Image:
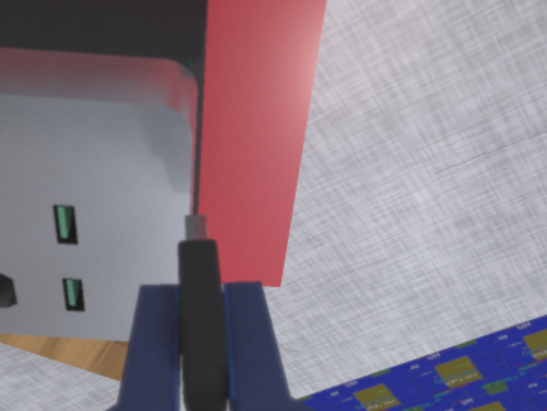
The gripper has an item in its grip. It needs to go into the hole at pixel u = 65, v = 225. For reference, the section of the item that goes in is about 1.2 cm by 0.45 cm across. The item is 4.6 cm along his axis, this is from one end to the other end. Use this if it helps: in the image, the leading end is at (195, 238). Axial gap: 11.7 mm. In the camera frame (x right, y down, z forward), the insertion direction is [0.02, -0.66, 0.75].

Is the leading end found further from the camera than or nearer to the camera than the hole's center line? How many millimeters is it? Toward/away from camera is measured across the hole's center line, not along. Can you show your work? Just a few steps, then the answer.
Leading end at (195, 238), hole at (65, 225)
Gap along the axis ≈ 11.7 mm
Pushed straight in, it lands at (199, 202)
Its miss has a component of 47.3 px nearer to the camera
Scale that way ≈ 3.23 px/mm
Offset = 47.3 / 3.23 = 14.6 mm
=> Nearer, 14.6 mm

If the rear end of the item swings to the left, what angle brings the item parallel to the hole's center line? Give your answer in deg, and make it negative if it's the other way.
3

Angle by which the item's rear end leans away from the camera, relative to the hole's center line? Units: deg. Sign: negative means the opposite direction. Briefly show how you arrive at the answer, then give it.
Leading end at (195, 238)
30 mm back along its center line: (202, 329)
If it were straight, that would be at (185, 354)
The difference has a component of 23.5 px nearer to the camera
At about 3.58 px/mm, that's 23.5 / 3.58 = 6.6 mm
Its rear end leans asin(6.6 / 30) = 13° that way, so its leading end points further from the camera
=> -13

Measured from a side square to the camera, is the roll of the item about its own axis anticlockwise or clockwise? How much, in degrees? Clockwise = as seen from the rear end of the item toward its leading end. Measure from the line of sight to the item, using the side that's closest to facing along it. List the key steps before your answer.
Across its leading end, its midline runs from (185, 239) to (206, 238)
Square to the camera, that would run from (185, 239) to (206, 237)
So it's rolled about 2° clockwise
=> Clockwise, 2°
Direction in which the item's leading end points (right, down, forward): [-0.08, -0.49, 0.87]
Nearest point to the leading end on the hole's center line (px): (55, 261)
